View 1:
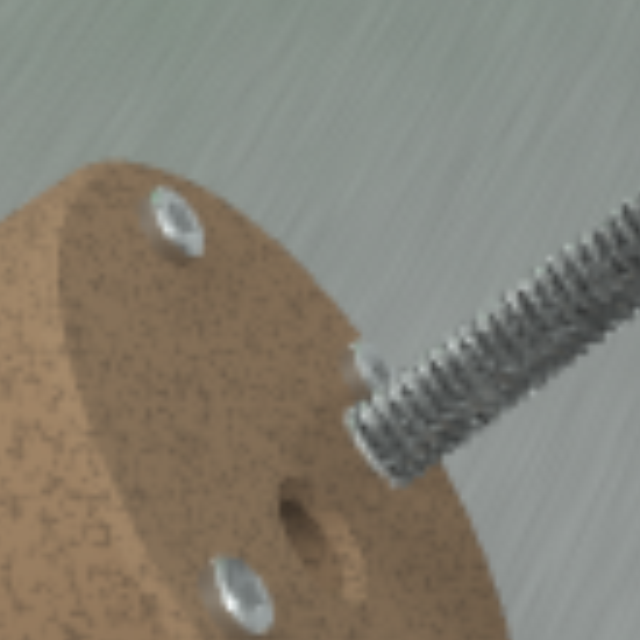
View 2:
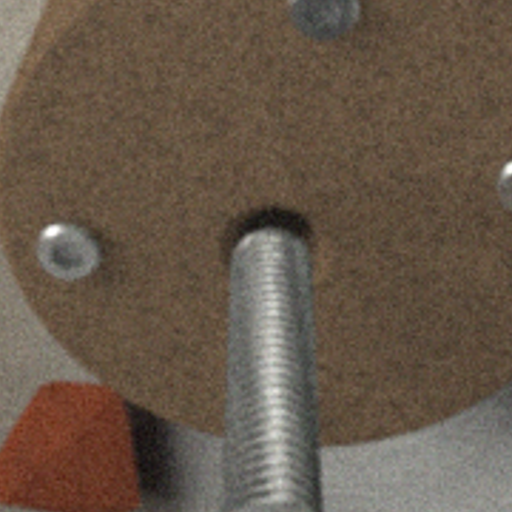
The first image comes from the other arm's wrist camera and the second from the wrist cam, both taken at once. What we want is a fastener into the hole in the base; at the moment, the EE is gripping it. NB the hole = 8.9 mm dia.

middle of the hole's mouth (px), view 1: [323, 541]
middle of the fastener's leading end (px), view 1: [375, 449]
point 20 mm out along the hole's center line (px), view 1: [523, 421]
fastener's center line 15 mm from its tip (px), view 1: [519, 341]
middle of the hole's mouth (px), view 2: [275, 252]
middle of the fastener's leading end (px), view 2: [271, 263]
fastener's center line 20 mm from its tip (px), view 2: [271, 377]
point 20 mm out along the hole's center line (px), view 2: [263, 374]
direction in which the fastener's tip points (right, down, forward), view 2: [0.00, -0.35, 0.94]
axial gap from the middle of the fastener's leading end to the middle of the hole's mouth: 8 mm
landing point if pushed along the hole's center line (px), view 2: [276, 218]
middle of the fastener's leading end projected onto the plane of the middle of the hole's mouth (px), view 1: [296, 497]
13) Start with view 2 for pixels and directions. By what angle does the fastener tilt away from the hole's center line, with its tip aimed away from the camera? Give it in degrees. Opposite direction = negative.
5
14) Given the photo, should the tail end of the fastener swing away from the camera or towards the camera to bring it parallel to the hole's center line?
away
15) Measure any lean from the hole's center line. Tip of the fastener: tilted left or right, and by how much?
Left by 3°
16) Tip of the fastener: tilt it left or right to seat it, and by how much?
Right by 3°
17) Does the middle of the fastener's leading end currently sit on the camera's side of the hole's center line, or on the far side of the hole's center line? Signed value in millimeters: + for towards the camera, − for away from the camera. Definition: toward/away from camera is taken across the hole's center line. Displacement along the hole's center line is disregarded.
4
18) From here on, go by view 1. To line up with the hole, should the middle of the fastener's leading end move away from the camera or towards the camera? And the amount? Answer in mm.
0 mm
